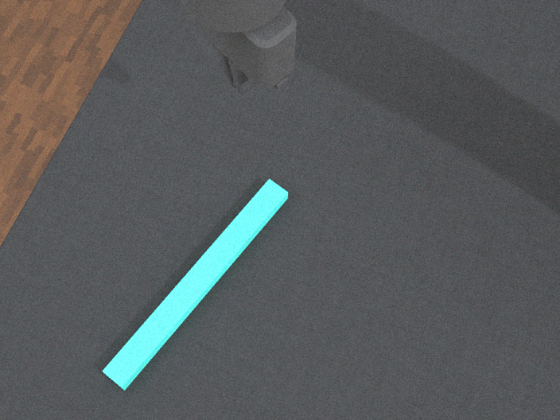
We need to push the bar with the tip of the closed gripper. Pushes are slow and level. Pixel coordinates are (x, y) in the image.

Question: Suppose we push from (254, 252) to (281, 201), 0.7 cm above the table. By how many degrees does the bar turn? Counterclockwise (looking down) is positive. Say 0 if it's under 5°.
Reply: 0
